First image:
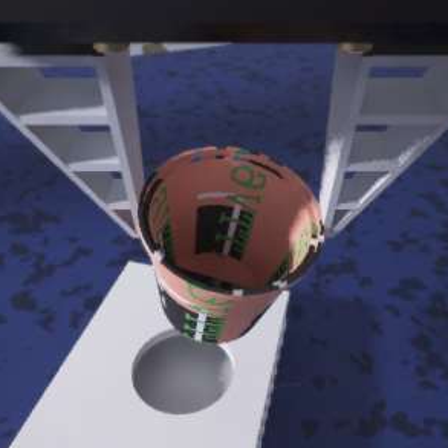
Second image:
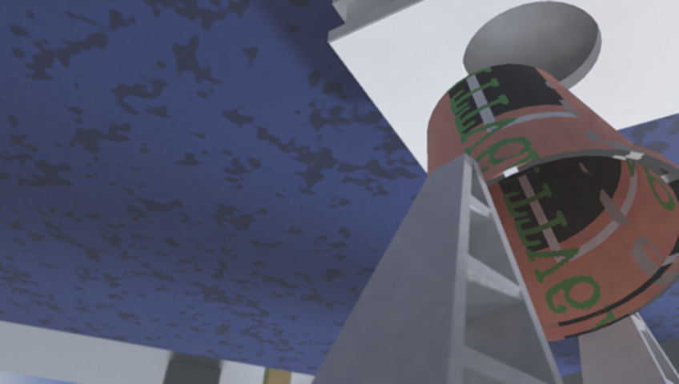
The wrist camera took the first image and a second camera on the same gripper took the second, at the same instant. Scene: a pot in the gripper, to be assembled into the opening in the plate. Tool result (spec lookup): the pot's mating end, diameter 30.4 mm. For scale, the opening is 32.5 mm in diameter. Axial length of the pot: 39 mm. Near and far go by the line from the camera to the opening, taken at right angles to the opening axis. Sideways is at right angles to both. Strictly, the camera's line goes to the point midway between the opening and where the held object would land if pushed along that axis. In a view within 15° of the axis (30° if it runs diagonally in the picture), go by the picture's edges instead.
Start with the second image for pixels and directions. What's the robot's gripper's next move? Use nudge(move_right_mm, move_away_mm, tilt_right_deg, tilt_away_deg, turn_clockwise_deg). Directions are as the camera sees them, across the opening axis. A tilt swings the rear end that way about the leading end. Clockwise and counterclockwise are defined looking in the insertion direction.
nudge(9.6, 6.2, -10, 14, 0)
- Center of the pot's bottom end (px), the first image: x=212, y=294
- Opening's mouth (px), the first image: x=183, y=366
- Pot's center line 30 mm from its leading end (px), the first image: x=227, y=235
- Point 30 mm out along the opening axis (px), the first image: x=177, y=301
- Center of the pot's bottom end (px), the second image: x=497, y=129
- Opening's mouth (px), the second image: x=529, y=58
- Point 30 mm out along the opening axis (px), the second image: x=549, y=152
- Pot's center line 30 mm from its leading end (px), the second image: x=539, y=222
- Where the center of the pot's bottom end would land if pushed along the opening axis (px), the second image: x=486, y=49
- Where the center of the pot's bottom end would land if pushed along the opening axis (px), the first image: x=213, y=350

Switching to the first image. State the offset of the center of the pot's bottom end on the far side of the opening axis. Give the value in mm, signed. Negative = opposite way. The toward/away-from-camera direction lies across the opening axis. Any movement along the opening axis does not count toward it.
5

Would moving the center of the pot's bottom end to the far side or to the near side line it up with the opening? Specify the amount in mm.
Near side, 5 mm
